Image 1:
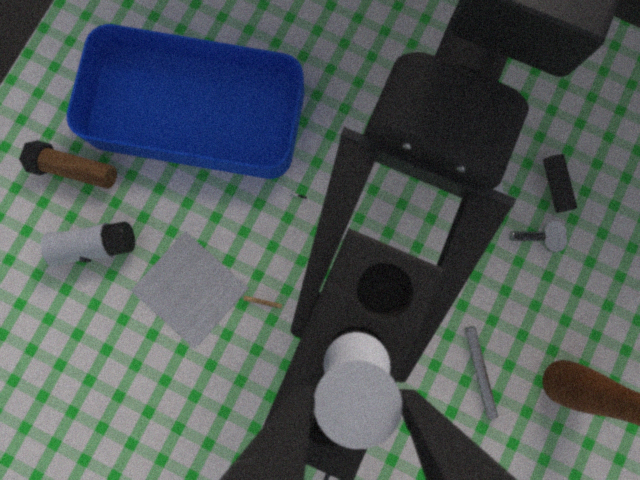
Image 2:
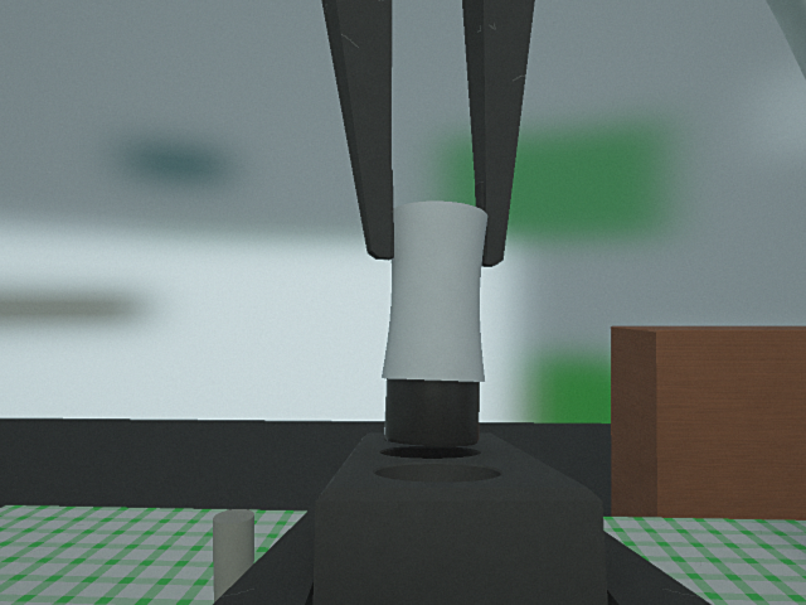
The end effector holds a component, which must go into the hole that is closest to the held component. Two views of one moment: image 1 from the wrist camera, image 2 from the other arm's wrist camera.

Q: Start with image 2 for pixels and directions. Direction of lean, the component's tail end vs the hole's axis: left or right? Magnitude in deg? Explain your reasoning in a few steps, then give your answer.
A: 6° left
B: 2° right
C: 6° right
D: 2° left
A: Tip at (431, 441)
50 mm back along its center line: (435, 286)
If it were straight, that would be at (430, 286)
The difference has a component of 5.6 px right
At about 3.01 px/mm, that's 5.6 / 3.01 = 1.9 mm
Its tail end leans asin(1.9 / 50) = 2° that way, so its tip points left
Answer: B
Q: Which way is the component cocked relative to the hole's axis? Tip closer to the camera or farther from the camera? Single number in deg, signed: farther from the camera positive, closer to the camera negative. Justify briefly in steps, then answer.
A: If it were straight, the component would be seen about 84° from end-on
It's seen about 84° from end-on
Its tail end leans 84 - 84 = 0°
Answer: 0
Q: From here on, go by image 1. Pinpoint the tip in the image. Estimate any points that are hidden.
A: (356, 356)
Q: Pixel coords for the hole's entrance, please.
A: (357, 355)
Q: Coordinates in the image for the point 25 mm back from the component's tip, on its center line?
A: (356, 369)
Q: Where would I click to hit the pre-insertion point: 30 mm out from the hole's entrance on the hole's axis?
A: (359, 371)
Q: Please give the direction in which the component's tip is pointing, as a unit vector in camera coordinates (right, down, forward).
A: [0.08, 0.02, 1.00]
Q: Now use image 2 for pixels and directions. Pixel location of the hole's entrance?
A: (429, 451)
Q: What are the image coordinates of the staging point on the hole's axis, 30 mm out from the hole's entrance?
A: (429, 357)
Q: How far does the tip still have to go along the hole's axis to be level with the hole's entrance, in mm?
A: 3.3 mm
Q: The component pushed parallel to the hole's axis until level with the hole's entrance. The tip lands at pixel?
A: (431, 451)
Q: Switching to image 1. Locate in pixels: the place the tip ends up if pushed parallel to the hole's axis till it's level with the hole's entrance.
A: (356, 354)
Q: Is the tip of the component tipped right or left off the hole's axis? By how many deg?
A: 2° right
